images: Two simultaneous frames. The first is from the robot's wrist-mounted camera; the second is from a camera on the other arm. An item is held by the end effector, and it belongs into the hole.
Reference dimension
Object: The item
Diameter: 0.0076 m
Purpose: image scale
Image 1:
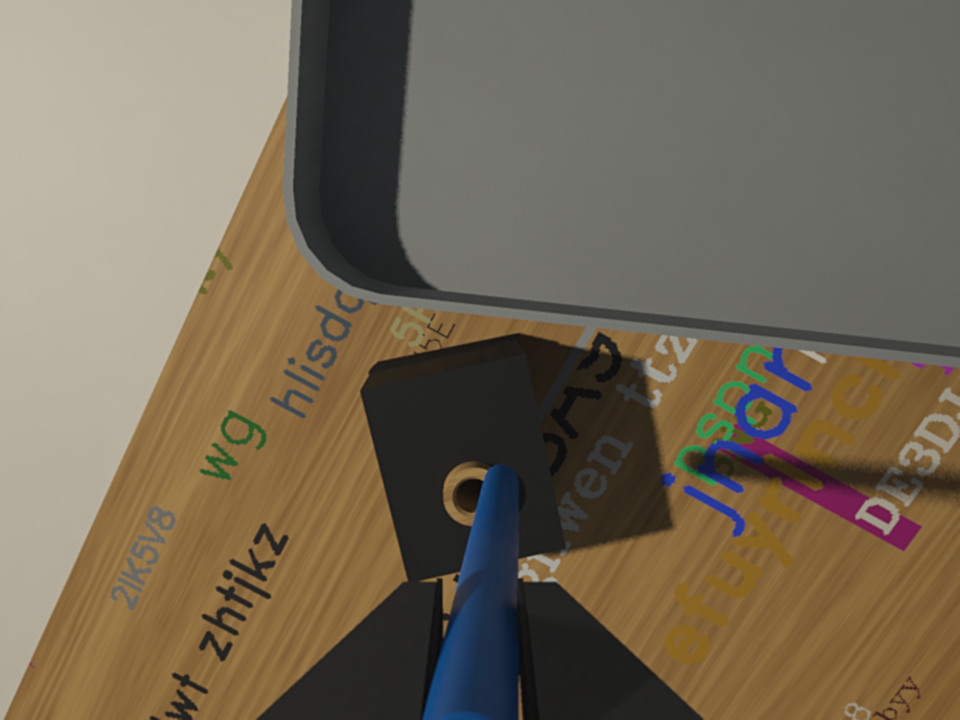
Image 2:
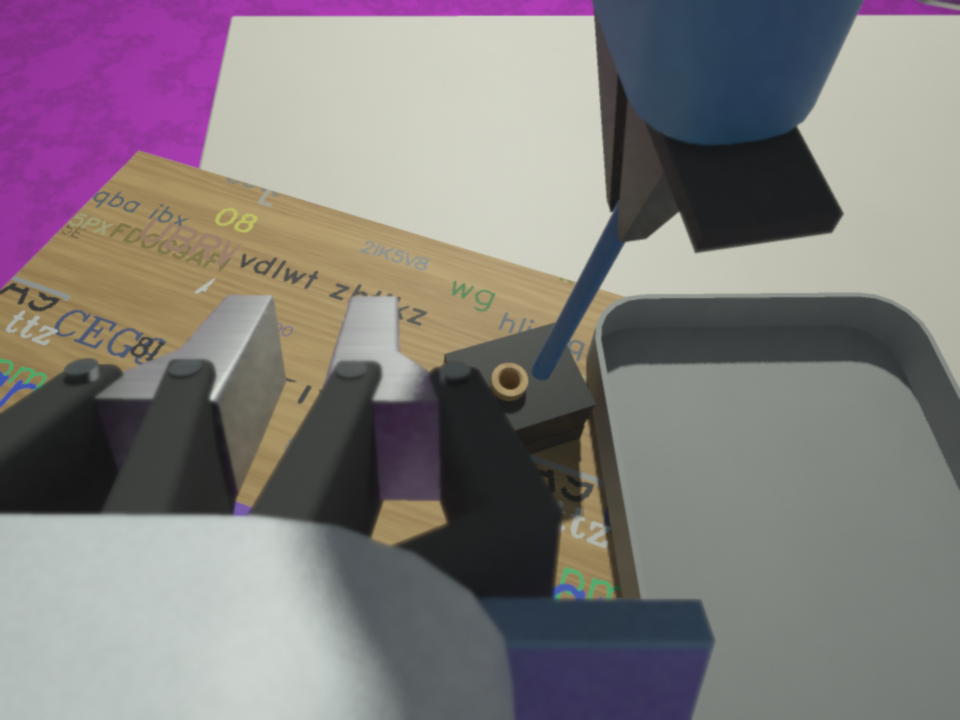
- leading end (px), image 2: [540, 372]

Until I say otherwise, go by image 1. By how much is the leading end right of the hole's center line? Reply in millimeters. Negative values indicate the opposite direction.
6.7

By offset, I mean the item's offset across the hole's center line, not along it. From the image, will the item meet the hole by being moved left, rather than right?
Yes

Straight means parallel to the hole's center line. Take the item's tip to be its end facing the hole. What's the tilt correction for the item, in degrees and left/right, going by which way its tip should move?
4° left

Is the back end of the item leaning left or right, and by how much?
Left, 4°
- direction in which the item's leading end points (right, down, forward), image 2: [-0.22, 0.56, 0.80]
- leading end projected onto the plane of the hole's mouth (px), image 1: [496, 460]
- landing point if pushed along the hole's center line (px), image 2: [534, 389]
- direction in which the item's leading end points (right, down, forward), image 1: [0.05, -0.02, 1.00]
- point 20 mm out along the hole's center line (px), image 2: [516, 355]
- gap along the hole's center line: 15.3 mm
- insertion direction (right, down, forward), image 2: [-0.08, 0.47, 0.88]

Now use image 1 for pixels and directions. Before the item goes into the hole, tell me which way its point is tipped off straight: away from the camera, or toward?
Away

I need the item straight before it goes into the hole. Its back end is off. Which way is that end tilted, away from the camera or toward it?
Toward the camera.
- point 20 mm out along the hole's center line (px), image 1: [477, 529]
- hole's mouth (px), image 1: [474, 497]
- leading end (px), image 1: [501, 481]
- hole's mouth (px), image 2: [509, 379]

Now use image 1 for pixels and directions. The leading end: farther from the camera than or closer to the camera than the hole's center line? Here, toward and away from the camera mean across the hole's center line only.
closer

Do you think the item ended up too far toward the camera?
Yes
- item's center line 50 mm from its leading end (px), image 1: [493, 542]

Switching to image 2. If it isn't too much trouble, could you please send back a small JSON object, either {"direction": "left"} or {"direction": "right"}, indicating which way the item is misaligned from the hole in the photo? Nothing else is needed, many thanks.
{"direction": "right"}

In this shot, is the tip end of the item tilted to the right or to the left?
It's tilted to the left.

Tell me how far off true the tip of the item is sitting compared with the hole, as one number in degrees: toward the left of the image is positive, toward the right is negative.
5°
